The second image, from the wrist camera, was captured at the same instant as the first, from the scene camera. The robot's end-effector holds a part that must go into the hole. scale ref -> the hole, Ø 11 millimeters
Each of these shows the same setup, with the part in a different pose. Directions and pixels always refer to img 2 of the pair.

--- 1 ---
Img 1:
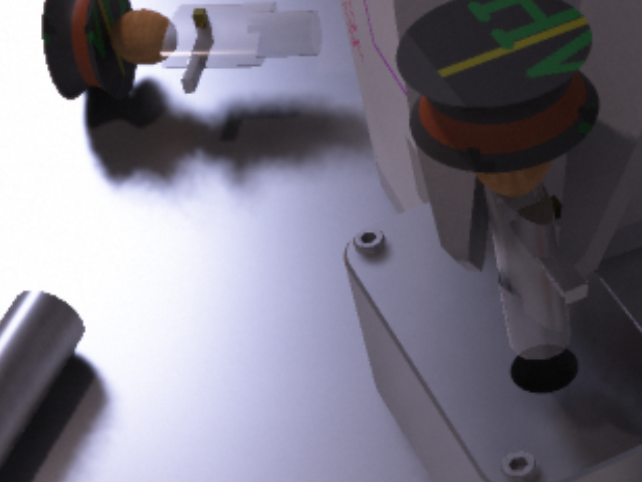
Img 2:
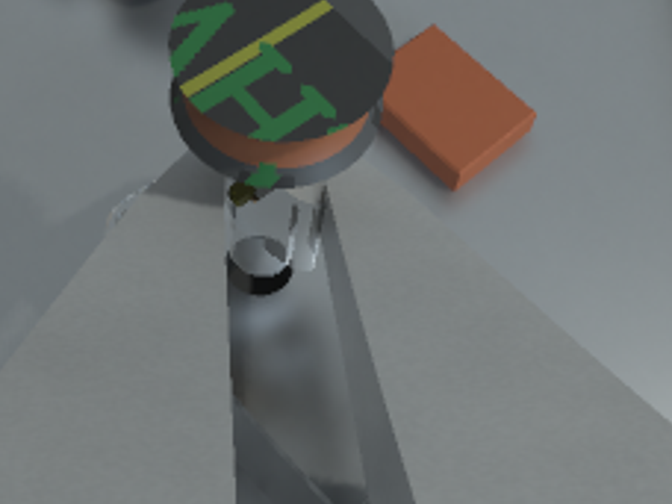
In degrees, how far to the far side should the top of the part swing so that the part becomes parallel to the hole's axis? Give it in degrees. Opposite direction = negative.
0
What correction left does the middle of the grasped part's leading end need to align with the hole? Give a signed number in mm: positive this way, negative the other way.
0.1
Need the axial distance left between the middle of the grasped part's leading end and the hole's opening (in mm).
6.4

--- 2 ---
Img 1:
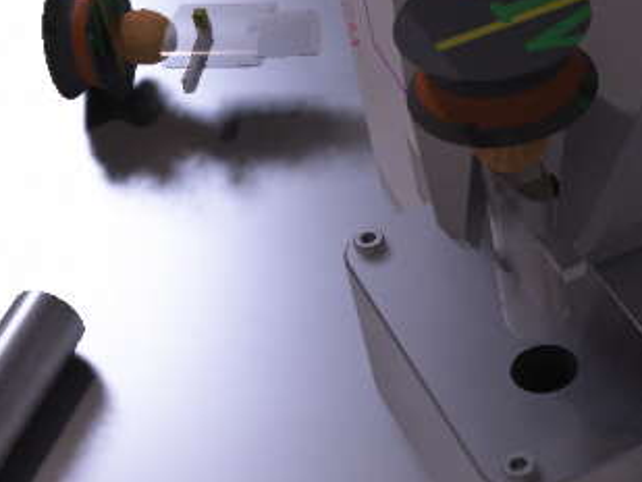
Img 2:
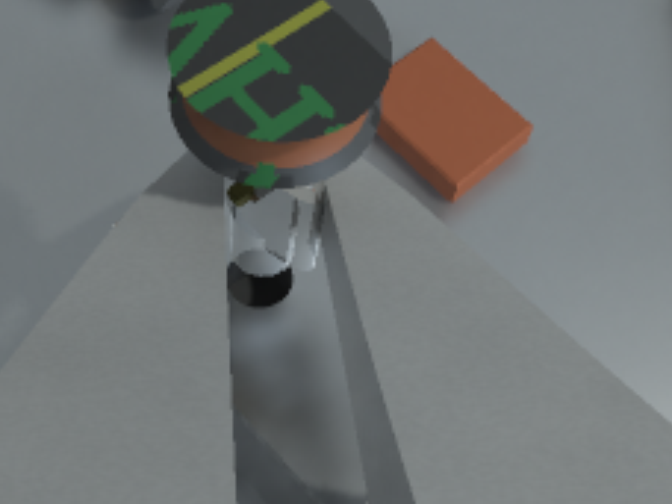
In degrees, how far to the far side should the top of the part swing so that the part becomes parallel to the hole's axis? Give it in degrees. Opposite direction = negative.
0
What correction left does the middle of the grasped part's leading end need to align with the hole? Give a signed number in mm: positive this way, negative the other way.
0.0
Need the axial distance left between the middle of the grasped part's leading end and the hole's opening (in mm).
10.9

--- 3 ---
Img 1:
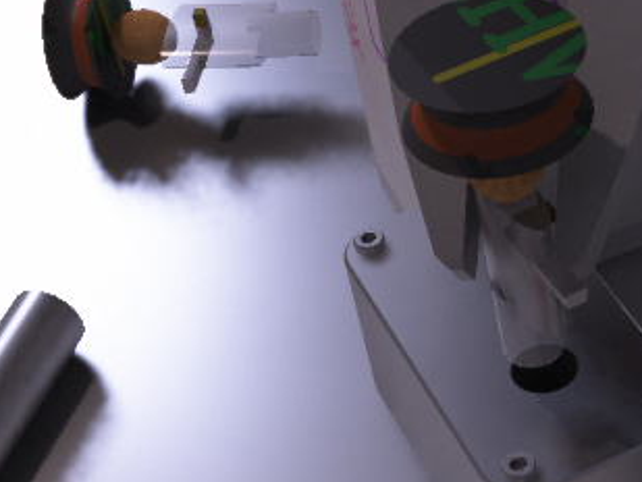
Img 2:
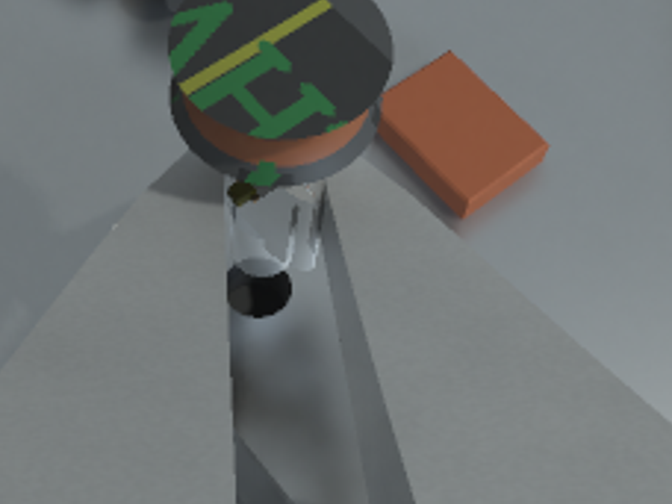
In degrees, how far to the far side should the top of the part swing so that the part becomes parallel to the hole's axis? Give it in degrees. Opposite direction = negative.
0
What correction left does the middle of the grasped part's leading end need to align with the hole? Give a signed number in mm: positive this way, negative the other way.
0.1
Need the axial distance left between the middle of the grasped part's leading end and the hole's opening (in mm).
7.9

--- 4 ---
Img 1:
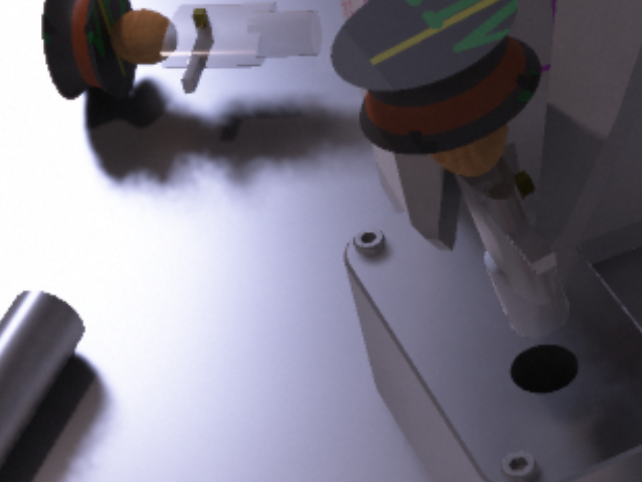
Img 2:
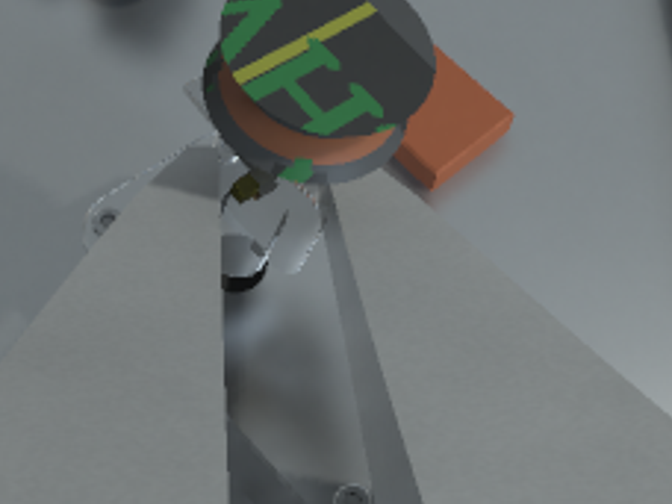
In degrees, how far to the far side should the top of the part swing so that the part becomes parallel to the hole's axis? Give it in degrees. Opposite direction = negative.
-2
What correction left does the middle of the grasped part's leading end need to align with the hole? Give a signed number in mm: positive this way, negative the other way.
0.2
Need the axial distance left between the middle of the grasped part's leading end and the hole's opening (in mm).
9.3

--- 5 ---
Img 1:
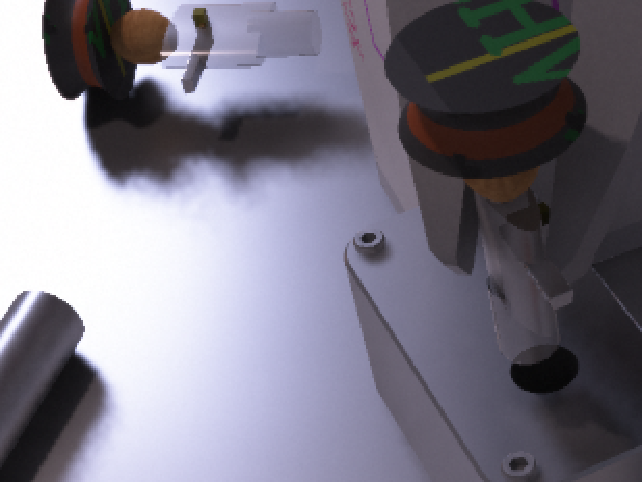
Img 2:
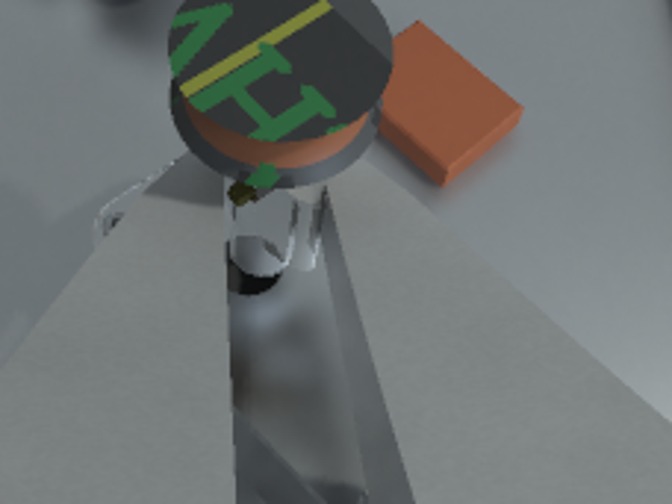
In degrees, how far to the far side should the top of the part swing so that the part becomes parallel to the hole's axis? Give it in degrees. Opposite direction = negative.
0
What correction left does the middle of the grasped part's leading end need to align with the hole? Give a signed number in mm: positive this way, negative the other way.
1.8
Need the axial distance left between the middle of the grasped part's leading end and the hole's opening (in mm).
5.5

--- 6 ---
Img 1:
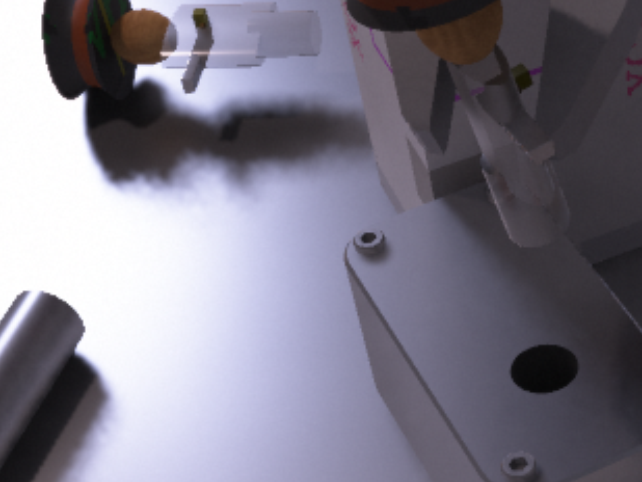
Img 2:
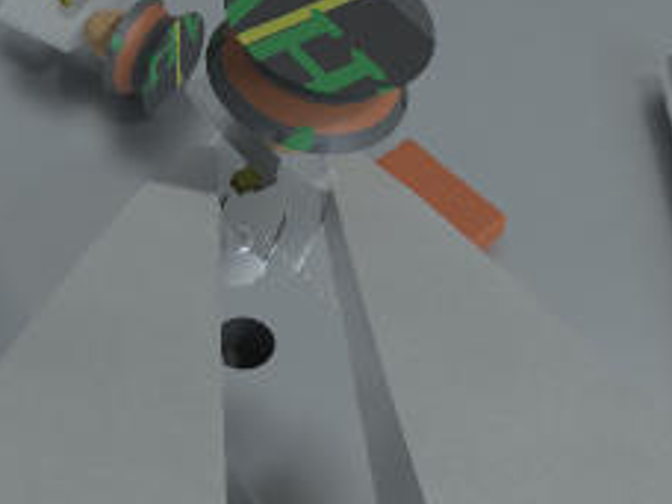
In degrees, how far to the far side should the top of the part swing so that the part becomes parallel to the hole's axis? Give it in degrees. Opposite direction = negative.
0
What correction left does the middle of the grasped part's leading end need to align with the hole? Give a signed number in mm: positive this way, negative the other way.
-2.1
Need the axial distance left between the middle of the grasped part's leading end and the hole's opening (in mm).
28.8
